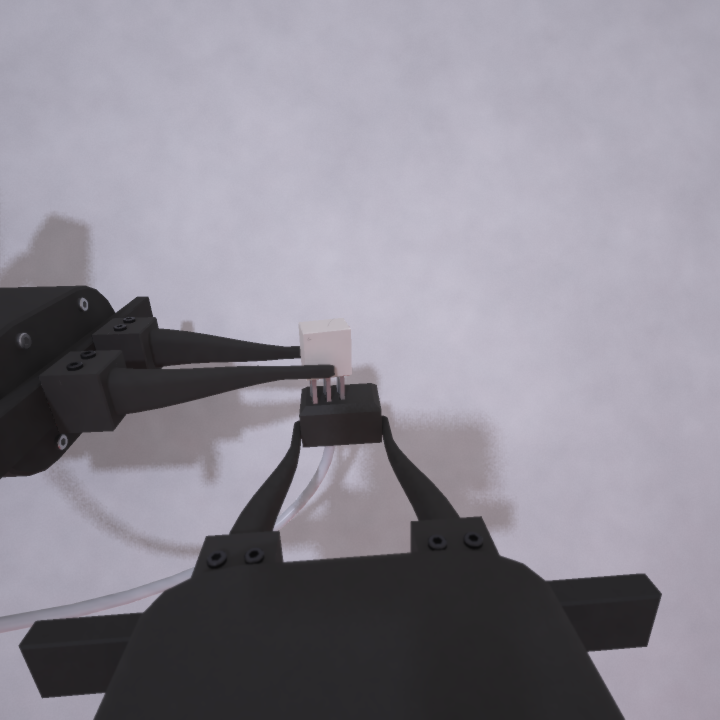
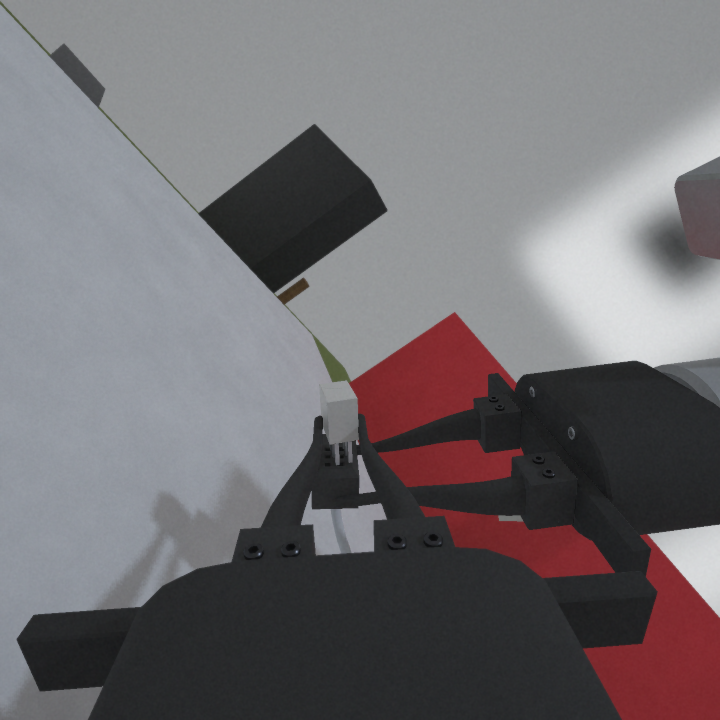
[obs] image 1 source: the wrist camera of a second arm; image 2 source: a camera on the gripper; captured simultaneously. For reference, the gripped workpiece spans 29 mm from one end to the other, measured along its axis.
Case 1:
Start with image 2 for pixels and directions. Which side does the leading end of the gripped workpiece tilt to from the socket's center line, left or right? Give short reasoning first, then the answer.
Leading end at (340, 455)
20 mm back along its center line: (338, 410)
If it were straight, that would be at (341, 411)
The difference has a component of 2.7 px left
At about 2.63 px/mm, that's 2.7 / 2.63 = 1.0 mm
Its tail end leans asin(1.0 / 20) = 3° that way, so its leading end points right
=> Right
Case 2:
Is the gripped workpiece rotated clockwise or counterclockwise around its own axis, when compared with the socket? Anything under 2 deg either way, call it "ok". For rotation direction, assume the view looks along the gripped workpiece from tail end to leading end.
Counterclockwise
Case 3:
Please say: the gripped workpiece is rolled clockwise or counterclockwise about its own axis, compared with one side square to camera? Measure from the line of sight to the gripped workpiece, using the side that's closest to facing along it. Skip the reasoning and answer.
Counterclockwise
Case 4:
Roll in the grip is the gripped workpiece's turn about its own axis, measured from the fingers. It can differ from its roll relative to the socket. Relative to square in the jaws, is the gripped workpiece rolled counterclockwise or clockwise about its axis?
Counterclockwise
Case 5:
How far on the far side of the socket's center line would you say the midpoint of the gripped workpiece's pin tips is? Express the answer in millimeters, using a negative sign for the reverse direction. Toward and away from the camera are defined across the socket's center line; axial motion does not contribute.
-0.2
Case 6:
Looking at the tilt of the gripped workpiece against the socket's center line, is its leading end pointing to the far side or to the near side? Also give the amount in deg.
Near side, 1 deg
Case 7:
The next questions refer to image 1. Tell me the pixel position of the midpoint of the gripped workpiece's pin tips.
(327, 397)
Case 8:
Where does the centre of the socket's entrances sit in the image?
(328, 394)
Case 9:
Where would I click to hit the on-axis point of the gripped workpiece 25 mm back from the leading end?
(324, 334)
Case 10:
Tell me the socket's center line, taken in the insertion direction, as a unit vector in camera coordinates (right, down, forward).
[0.03, 0.88, 0.48]
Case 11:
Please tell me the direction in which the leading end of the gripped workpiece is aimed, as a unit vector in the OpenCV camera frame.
[0.01, 0.90, 0.43]
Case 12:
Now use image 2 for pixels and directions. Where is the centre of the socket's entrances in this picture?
(334, 456)
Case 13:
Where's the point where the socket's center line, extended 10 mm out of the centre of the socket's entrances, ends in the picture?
(334, 434)
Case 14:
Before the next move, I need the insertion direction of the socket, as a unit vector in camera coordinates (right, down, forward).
[-0.02, 0.92, 0.38]
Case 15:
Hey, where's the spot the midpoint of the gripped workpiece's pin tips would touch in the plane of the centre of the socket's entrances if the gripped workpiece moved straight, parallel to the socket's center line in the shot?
(340, 456)
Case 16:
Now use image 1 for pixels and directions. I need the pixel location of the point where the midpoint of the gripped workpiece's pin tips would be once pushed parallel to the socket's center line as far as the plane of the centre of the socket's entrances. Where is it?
(327, 398)
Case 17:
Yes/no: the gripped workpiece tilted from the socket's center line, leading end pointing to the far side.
No
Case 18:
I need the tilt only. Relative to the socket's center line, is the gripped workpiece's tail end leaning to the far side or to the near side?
Far side
